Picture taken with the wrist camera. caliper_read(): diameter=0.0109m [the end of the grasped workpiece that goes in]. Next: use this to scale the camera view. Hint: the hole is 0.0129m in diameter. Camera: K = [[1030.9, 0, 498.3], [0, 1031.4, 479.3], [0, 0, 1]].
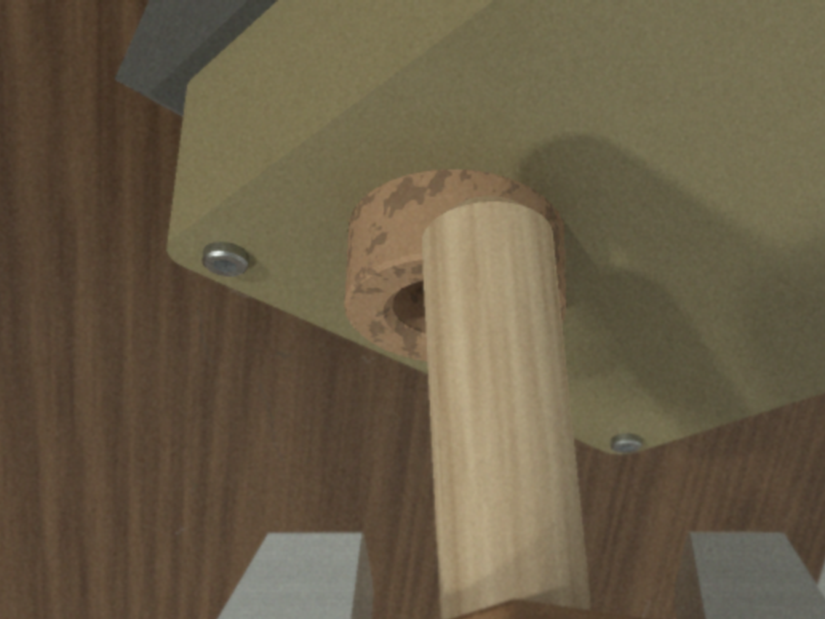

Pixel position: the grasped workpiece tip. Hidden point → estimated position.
(485, 221)
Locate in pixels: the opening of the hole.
(455, 315)
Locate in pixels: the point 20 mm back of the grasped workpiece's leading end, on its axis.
(502, 443)
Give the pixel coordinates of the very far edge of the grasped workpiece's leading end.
(485, 245)
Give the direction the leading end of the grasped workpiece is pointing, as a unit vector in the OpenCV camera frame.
[-0.07, -0.94, 0.34]
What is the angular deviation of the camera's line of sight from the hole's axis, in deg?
61
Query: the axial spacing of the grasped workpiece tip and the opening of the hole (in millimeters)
1.7
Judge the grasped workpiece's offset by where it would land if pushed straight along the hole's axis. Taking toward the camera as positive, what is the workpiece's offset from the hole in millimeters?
18.9 mm
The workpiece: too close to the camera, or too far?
Too close
